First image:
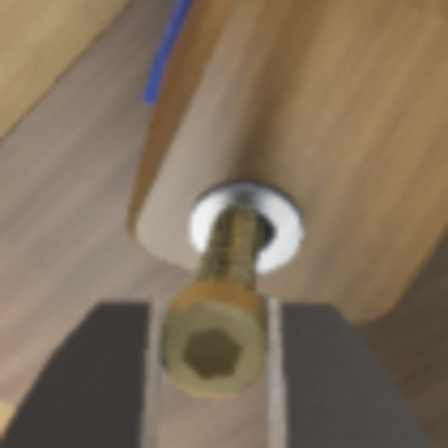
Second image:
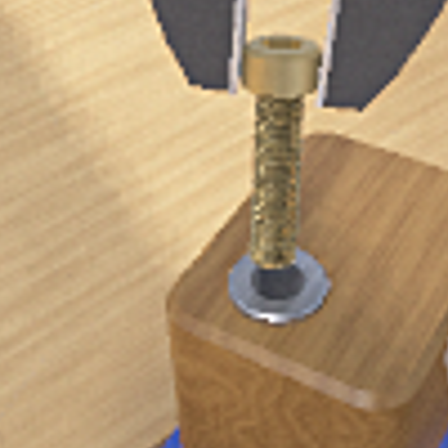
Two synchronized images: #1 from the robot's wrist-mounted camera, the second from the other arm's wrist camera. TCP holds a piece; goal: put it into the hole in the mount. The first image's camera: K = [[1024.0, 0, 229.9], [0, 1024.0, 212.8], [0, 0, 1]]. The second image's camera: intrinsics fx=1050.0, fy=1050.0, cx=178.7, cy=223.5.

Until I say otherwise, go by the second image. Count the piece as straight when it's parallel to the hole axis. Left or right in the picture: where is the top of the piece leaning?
Right

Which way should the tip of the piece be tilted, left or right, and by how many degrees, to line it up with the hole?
Right, 2 degrees

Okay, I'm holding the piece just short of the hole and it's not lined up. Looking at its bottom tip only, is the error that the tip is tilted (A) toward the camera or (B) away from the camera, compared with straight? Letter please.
A

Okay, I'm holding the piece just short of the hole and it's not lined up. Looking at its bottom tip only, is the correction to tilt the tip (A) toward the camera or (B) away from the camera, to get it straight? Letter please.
B

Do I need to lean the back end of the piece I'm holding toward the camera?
Yes.

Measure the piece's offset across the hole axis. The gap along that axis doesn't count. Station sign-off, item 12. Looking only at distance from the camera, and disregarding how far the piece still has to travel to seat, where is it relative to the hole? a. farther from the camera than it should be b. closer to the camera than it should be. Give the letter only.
a

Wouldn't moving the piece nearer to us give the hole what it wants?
Yes
